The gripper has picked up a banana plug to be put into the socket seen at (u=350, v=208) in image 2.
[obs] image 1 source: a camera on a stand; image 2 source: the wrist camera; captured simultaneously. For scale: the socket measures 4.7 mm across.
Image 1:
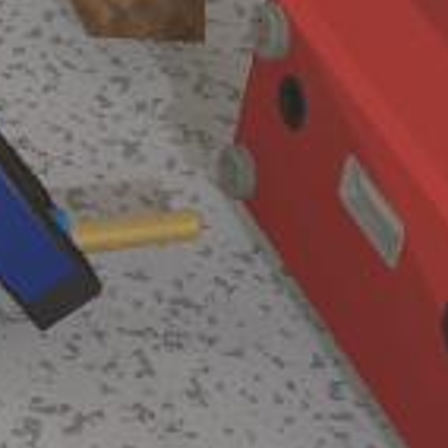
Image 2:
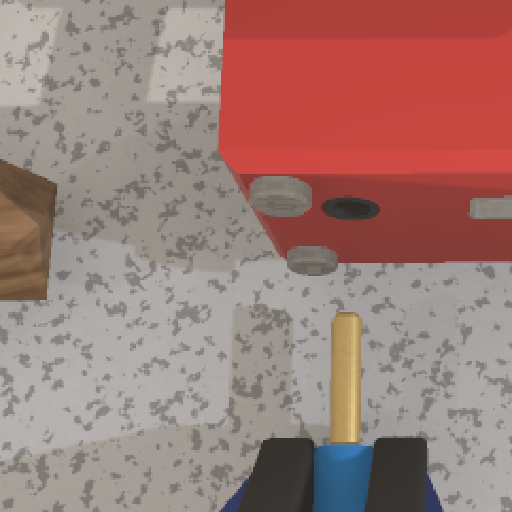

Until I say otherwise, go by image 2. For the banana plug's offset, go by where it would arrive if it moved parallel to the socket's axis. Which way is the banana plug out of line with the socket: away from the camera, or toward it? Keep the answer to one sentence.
It is out of line away from the camera.

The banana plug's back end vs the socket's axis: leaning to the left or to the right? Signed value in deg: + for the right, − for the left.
0
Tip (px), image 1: (197, 223)
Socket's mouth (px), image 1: (291, 102)
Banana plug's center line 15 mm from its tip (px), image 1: (83, 237)
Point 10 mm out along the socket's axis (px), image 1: (213, 111)
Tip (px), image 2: (347, 314)
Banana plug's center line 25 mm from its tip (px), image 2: (344, 502)
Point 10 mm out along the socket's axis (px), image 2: (349, 293)
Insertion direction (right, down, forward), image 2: [0.00, -0.98, 0.20]
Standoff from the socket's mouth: 7.2 mm
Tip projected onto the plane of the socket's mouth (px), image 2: (348, 263)
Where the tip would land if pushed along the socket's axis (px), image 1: (251, 217)

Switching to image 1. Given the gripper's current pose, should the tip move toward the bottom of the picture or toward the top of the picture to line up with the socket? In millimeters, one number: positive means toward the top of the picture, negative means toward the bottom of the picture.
13.1

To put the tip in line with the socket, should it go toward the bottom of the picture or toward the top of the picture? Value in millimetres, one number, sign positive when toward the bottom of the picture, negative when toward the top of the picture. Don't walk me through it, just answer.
-13.1
